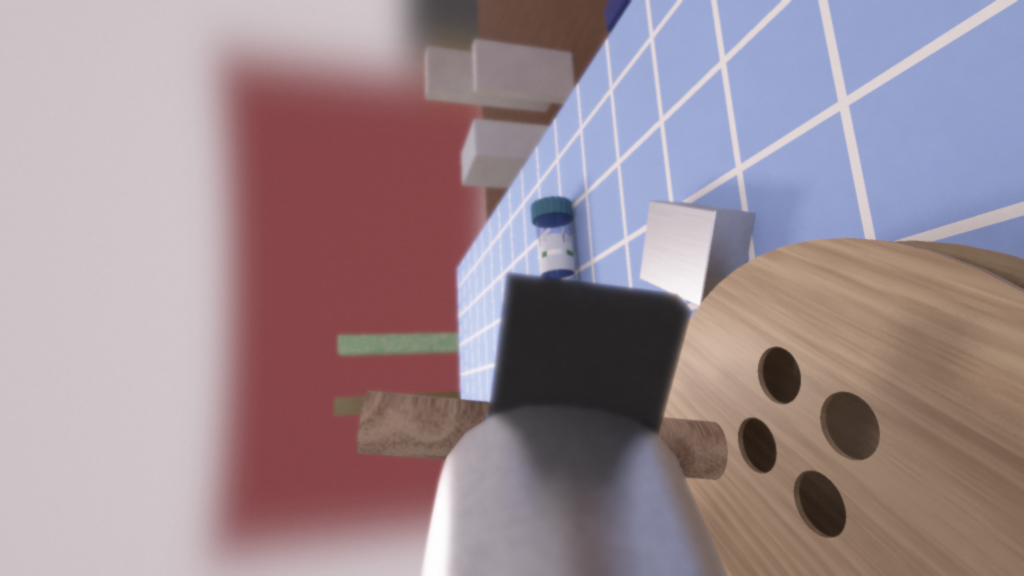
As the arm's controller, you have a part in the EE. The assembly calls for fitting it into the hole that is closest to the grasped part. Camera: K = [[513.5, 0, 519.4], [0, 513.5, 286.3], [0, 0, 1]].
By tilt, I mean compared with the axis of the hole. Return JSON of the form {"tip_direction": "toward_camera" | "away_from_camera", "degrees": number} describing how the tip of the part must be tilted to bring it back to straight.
{"tip_direction": "away_from_camera", "degrees": 6}

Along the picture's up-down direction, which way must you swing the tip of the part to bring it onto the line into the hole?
Upward

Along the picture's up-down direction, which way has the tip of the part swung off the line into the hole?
Downward

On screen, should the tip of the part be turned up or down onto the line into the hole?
up

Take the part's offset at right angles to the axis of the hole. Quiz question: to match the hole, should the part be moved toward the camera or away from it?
Toward it

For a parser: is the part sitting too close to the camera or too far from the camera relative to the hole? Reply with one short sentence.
It is too far from the camera.

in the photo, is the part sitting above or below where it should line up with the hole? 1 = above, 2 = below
2

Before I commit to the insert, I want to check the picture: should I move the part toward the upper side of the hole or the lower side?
Move it toward the upper side in the picture.
